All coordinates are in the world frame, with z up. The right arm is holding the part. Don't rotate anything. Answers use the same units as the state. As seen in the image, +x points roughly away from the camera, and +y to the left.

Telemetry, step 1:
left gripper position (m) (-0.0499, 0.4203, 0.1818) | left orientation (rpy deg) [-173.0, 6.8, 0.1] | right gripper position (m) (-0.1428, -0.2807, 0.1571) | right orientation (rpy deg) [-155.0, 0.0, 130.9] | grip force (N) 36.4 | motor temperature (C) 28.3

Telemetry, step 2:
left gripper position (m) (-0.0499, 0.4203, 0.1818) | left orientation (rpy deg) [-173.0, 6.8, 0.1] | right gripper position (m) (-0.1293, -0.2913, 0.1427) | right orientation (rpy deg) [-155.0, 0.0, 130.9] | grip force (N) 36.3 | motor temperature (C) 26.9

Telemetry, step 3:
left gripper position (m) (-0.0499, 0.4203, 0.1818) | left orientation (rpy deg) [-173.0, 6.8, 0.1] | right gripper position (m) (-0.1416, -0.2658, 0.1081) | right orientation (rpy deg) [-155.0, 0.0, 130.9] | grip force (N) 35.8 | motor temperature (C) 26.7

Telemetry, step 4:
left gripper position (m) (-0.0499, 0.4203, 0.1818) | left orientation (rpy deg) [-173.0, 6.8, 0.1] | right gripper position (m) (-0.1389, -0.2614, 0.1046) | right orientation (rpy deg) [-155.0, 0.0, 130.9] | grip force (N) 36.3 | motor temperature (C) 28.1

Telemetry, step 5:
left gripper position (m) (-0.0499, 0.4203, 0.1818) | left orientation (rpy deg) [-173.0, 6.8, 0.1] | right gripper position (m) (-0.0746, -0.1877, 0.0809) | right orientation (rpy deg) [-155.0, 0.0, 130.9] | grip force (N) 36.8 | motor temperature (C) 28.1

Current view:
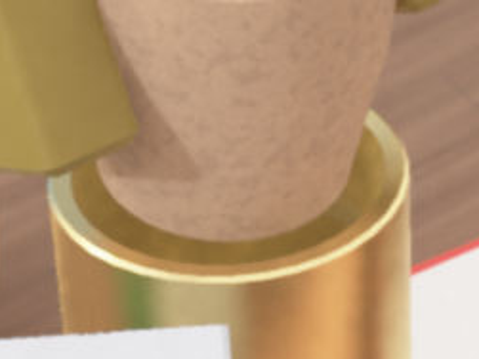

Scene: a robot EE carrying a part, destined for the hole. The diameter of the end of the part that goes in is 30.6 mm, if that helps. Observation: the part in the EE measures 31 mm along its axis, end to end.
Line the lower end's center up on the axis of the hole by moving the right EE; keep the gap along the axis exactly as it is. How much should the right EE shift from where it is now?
(0.0000, -0.0003, 0.0000)

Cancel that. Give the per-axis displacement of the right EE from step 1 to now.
(0.0682, 0.0930, -0.0762)

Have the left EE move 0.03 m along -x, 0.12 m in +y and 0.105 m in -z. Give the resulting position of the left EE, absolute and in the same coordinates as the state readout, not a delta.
(-0.0799, 0.5403, 0.0768)
